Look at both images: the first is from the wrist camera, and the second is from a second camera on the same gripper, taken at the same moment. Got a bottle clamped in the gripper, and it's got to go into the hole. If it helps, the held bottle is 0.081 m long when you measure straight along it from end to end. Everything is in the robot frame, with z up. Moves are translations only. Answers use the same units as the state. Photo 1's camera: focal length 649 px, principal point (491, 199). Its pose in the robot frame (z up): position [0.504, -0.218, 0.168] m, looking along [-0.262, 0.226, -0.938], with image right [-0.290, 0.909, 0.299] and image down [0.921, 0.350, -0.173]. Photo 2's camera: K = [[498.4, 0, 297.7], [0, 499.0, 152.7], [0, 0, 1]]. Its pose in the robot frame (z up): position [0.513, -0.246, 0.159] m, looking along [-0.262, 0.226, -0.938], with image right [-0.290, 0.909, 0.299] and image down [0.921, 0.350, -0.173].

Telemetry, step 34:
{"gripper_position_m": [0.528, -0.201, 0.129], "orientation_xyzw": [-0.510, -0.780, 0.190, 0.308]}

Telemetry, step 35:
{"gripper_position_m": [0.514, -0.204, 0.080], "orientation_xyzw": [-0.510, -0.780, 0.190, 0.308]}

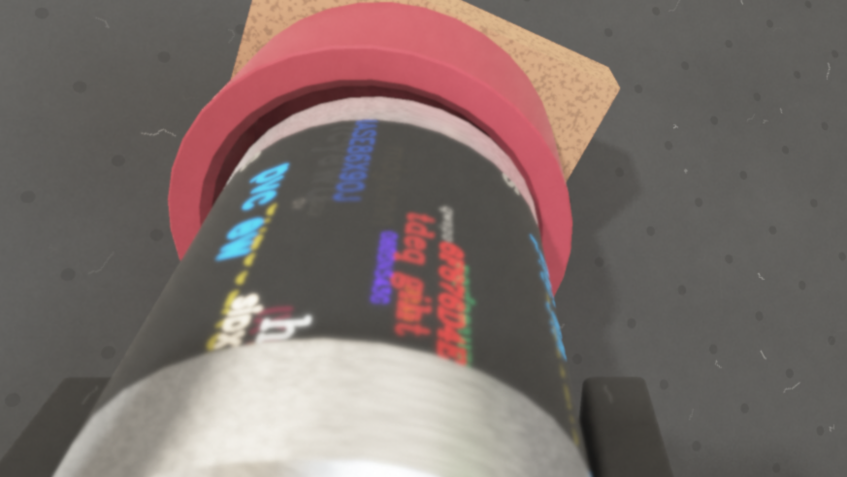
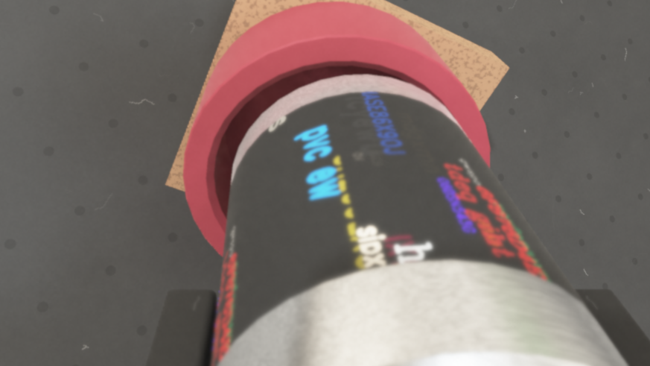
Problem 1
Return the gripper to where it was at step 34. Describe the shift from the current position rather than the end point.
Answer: [0.014, 0.003, 0.049]
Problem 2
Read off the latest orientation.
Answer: [-0.510, -0.780, 0.190, 0.308]
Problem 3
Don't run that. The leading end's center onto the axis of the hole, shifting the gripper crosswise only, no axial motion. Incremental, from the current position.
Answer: [0.003, -0.001, -0.003]
